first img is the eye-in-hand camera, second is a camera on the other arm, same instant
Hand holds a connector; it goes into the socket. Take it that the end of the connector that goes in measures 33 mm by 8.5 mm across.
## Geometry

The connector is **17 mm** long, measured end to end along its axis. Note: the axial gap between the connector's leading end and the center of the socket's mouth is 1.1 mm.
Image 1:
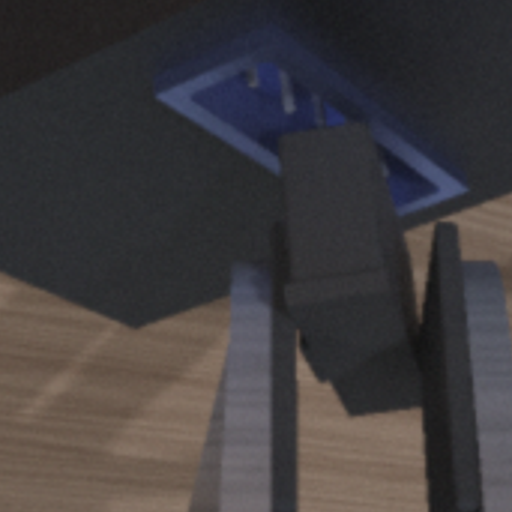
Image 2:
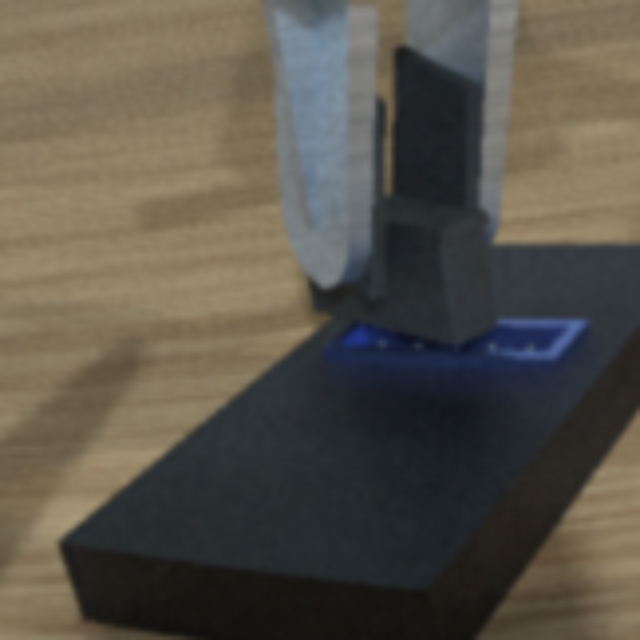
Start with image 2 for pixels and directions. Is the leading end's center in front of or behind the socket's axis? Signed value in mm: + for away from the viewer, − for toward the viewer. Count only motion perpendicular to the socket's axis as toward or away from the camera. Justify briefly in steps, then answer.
Image 2: leading end at (401, 319), socket at (452, 335)
Image 1: leading end at (349, 200), socket at (324, 147)
Let g be the gap along the axis, d the offset away from image 2's camera, and s the offset to the right in image 2
s ≈ -6.8 mm
In image 2 it looks 3.6 mm out along the axis: 0.93 g + 0.37 d + 0.01 s = 3.6
In image 1 it looks 1.7 mm across the axis (right is positive): -0.54 d - 0.84 s = 1.7
Solving: g = 1.0 mm, d = 7.4 mm
Final answer: 7.4
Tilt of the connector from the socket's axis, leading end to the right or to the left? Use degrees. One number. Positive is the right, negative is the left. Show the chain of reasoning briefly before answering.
Leading end at (401, 319)
10 mm back along its center line: (390, 254)
If it were straight, that would be at (389, 255)
The difference has a component of 1.2 px to the right
At about 6.86 px/mm, that's 1.2 / 6.86 = 0.2 mm
Its back end leans asin(0.2 / 10) = 1° that way, so its leading end points to the left
Final answer: -1
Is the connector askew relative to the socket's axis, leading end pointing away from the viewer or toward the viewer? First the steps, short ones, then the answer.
Leading end at (401, 319)
10 mm back along its center line: (390, 254)
If it were straight, that would be at (389, 255)
The difference has a component of 0.8 px away from the viewer
At about 2.19 px/mm, that's 0.8 / 2.19 = 0.4 mm
Its back end leans asin(0.4 / 10) = 2° that way, so its leading end points toward the viewer
Final answer: toward
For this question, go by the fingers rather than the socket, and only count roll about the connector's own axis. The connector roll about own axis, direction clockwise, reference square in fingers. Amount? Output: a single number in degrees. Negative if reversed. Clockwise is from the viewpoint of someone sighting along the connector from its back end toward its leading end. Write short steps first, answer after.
Across its leading end, its midline runs from (380, 328) to (422, 310)
Square in the fingers, that would run from (377, 327) to (426, 311)
So it's rolled about 12° anticlockwise
Final answer: -12
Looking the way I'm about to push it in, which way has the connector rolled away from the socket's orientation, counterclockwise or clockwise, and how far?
Clockwise, 21°.
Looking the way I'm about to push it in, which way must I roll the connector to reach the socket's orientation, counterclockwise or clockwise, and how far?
Counterclockwise, 21°.
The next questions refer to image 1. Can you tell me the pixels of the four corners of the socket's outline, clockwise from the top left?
(185, 96), (268, 60), (444, 190), (370, 217)
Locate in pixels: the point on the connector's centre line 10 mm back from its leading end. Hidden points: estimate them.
(359, 292)
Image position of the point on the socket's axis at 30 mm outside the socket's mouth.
(367, 450)
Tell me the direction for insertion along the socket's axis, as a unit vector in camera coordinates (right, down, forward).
[-0.11, -0.90, 0.43]
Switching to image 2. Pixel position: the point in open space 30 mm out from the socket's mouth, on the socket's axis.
(416, 134)
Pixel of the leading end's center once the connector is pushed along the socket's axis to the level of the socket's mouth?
(403, 326)
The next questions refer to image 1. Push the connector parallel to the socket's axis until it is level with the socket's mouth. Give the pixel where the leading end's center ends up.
(348, 191)
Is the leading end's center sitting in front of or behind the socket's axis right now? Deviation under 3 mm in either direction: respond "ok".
behind
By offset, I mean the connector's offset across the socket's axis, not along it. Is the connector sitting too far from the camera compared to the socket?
Yes
